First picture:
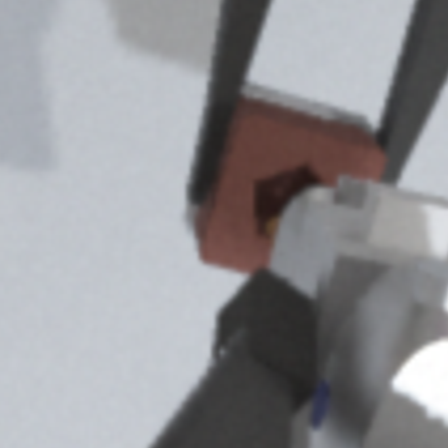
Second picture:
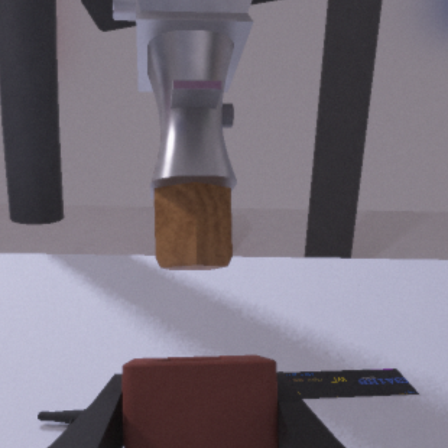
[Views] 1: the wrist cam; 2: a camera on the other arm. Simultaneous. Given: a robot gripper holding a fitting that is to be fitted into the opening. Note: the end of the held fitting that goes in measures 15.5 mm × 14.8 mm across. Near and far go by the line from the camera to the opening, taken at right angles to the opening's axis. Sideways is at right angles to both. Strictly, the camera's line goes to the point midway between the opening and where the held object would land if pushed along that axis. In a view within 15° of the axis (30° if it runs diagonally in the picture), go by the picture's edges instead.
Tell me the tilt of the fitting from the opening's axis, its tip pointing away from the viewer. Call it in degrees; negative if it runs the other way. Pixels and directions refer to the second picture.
2
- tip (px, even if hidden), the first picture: (307, 241)
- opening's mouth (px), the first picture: (292, 208)
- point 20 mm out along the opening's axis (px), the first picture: (306, 243)
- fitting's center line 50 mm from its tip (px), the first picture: (359, 350)
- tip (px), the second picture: (193, 268)
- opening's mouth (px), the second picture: (197, 359)
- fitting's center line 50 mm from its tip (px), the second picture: (187, 23)
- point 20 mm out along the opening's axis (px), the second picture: (194, 261)
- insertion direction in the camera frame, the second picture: [0.03, 1.00, -0.02]
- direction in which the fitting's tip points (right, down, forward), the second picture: [0.02, 1.00, 0.00]
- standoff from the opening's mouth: 18.6 mm
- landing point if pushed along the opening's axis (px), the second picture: (195, 359)
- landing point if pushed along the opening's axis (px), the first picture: (293, 209)
